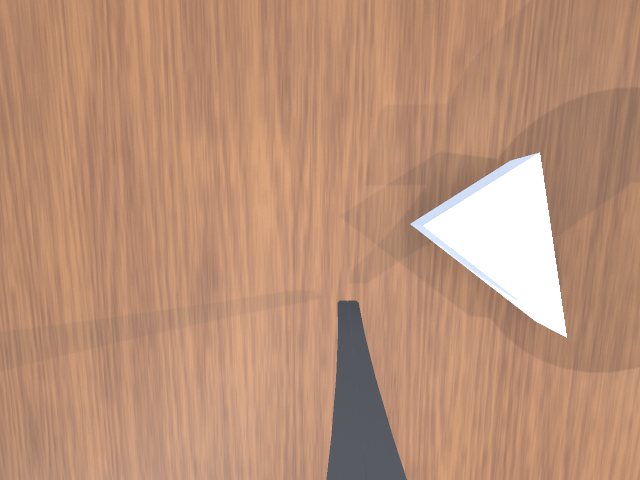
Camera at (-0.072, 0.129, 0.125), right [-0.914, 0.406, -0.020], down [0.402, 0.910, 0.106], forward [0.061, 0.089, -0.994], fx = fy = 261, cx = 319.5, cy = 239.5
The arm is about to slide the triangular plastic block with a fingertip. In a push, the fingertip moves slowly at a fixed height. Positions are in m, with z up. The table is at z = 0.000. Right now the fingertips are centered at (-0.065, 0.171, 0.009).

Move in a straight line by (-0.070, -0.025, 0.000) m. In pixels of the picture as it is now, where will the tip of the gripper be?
(473, 189)

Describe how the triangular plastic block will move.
It slides, and turns clockwise by about 40° (seen from above).
